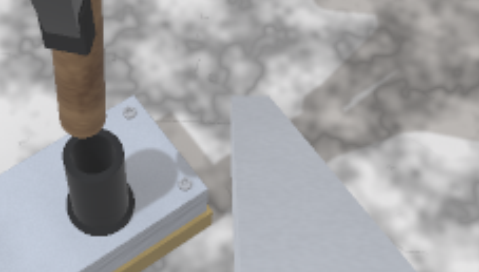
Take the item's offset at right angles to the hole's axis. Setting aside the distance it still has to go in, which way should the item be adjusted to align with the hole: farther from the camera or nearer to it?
Farther
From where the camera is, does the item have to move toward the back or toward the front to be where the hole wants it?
back
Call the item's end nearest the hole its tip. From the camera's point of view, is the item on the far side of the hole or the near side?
The near side
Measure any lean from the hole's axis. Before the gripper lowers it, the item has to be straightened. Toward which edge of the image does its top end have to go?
Left
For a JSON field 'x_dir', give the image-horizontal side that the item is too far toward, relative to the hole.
left
